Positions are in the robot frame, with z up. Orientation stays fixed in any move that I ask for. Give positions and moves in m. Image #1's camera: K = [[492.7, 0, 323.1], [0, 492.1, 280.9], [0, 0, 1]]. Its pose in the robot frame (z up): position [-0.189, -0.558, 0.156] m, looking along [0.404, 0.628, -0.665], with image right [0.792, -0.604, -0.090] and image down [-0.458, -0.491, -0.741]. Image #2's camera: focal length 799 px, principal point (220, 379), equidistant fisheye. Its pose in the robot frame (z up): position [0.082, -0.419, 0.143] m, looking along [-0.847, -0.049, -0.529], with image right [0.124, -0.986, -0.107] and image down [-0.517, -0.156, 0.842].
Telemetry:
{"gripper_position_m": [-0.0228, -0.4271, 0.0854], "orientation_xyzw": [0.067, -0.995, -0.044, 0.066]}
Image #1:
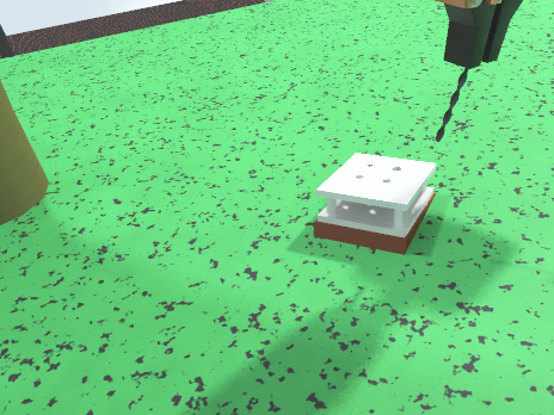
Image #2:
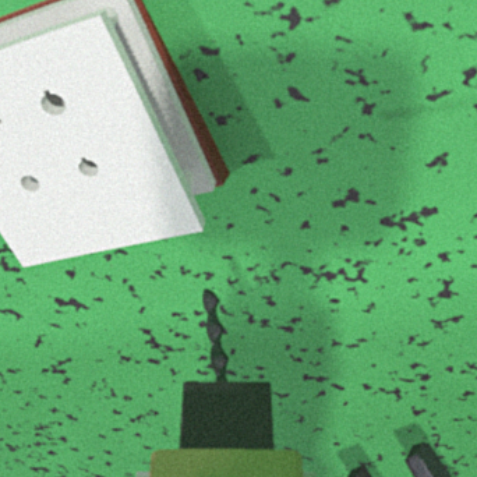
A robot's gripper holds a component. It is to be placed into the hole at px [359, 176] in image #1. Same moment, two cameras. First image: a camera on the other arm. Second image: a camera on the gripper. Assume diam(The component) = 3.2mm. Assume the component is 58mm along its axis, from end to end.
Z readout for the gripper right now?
0.0854 m

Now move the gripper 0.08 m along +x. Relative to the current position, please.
[0.0800, 0.0000, 0.0000]
